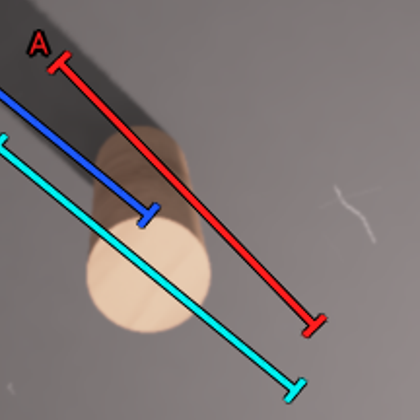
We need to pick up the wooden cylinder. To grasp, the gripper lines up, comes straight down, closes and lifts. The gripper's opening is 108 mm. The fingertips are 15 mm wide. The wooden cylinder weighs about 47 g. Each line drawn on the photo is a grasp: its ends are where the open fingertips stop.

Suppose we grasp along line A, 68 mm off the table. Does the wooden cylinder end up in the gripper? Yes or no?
No
